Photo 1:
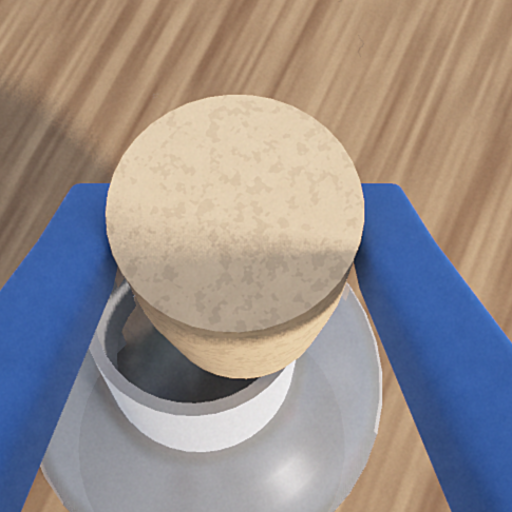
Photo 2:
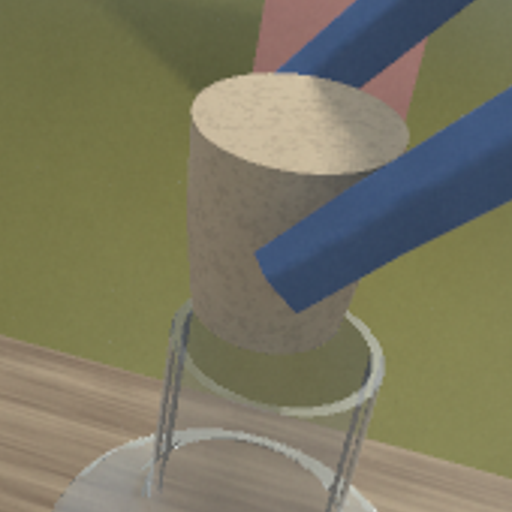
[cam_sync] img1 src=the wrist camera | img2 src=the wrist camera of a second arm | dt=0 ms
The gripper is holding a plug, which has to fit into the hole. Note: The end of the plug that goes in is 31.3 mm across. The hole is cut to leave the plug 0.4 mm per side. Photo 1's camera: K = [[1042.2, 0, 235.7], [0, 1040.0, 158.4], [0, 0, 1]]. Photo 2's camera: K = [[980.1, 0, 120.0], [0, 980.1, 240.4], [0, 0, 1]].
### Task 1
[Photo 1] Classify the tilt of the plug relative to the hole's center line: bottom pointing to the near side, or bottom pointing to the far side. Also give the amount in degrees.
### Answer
2 deg to the near side
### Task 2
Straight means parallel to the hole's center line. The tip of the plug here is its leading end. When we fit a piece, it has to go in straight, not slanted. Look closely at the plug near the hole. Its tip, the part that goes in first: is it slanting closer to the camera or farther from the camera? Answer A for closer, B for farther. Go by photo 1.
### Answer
A
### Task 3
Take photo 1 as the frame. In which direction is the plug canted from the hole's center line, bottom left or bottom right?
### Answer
right
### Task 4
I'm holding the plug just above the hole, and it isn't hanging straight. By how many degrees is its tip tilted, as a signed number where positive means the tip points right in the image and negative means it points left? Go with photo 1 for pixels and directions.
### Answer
2°
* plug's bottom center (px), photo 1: (242, 297)
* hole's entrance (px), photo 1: (193, 302)
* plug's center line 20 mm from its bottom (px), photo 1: (238, 252)
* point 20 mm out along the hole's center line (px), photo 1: (188, 264)
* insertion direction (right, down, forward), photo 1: [0.00, 0.41, 0.91]
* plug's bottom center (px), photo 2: (266, 304)
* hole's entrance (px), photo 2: (276, 343)
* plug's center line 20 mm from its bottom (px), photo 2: (283, 207)
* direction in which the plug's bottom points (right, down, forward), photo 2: [-0.06, 0.82, 0.57]
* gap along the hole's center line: 2.3 mm
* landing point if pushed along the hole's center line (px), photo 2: (263, 314)
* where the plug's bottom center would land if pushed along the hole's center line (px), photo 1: (242, 301)
